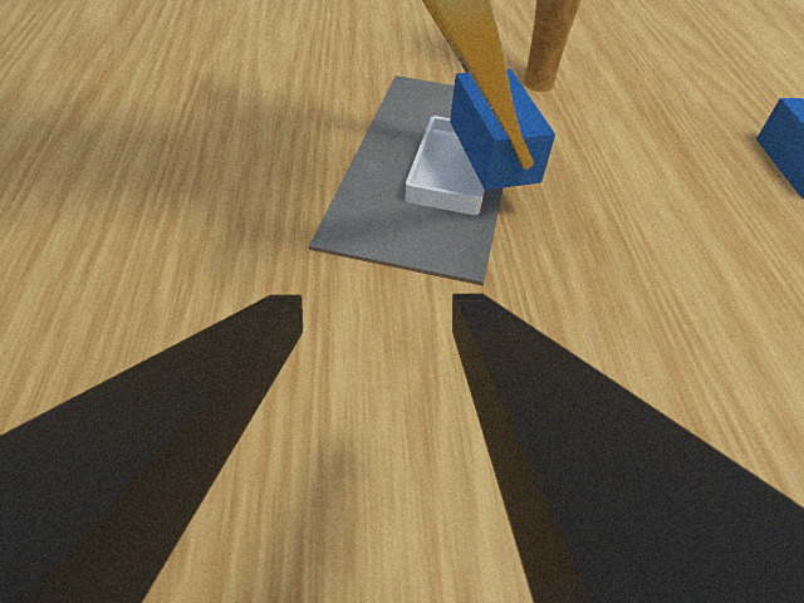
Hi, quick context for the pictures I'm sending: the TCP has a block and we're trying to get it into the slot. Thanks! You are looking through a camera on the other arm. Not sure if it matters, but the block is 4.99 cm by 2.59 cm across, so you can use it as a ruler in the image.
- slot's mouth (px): (454, 154)
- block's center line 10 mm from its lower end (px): (497, 132)
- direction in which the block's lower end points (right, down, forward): [-0.05, 0.64, 0.76]
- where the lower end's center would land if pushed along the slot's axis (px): (490, 165)
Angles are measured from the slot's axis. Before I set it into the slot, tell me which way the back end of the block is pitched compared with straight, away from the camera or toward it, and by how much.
Toward the camera by 2°
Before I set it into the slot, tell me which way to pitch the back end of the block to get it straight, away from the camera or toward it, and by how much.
Away from the camera by 2°
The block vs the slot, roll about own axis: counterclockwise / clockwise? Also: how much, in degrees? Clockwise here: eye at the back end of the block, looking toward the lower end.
counterclockwise, 28°
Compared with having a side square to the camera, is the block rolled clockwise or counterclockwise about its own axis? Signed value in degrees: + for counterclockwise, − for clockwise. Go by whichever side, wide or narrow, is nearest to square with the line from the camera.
26
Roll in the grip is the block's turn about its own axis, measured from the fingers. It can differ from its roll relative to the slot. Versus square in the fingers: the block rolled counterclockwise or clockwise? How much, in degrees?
0°
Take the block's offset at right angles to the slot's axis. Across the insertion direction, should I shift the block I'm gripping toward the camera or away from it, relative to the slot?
I should shift it away from the camera.
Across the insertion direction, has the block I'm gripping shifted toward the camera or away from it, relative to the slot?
It has shifted toward the camera.
